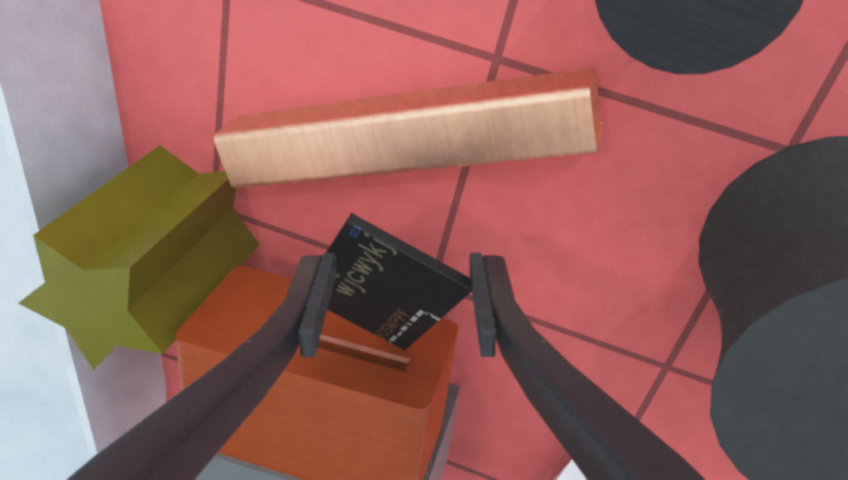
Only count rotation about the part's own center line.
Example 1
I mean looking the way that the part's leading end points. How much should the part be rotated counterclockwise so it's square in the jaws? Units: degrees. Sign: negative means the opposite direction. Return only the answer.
+21
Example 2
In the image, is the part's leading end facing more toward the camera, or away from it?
Away
